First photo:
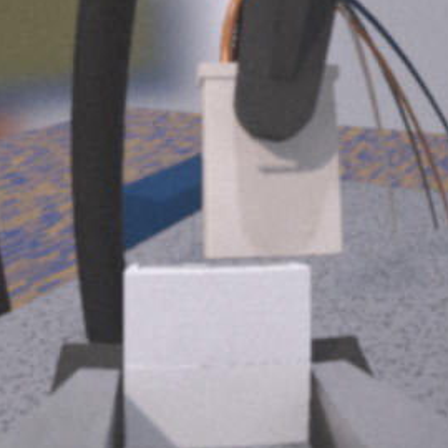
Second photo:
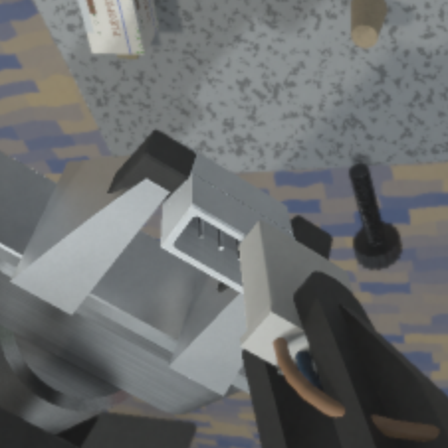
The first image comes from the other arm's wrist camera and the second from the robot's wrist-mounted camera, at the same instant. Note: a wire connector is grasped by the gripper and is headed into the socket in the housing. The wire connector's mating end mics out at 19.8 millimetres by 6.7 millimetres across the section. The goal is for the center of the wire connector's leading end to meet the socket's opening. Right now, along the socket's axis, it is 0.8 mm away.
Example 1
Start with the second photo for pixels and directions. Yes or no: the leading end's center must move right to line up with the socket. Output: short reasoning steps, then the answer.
Leading end at x=293, y=259, socket at x=231, y=258
Gap along the axis ≈ 0.8 mm
Pushed straight in, it lands at x=293, y=257
Its miss has a component of 61.6 px right
Scale that way ≈ 5.66 px/mm
Offset = 61.6 / 5.66 = 10.9 mm
So: no

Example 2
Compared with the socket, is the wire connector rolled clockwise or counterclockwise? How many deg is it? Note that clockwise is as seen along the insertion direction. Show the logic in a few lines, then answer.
Across its leading end, its midline runs from x=282, y=273 to x=305, y=245
Matched to the socket, that would run from x=282, y=273 to x=305, y=245
So it's rolled about 0°
So: 0 degrees

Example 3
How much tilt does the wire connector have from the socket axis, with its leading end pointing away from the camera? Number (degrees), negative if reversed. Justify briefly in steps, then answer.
If it were straight, the wire connector would be seen about 32° from end-on
It's seen about 32° from end-on
Its tail end leans 32 - 32 = 0°
So: 0
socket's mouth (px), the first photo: x=215, y=266
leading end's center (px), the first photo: x=272, y=257
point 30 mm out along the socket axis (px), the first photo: x=211, y=50
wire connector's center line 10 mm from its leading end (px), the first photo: x=271, y=189
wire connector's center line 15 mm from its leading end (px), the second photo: x=303, y=309
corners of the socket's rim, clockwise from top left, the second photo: x=194, y=214, x=290, y=270, x=265, y=300, x=171, y=246
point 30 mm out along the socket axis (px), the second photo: x=238, y=367
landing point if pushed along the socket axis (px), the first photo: x=272, y=262

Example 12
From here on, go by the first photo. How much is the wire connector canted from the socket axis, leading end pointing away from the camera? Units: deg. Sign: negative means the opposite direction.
0
